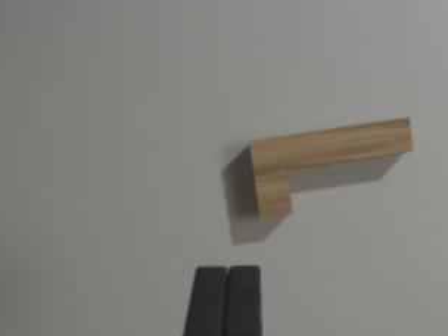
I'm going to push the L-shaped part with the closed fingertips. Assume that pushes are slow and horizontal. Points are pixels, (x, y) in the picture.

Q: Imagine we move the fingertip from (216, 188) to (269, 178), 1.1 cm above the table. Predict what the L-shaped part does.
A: It slides along with almost no turn.
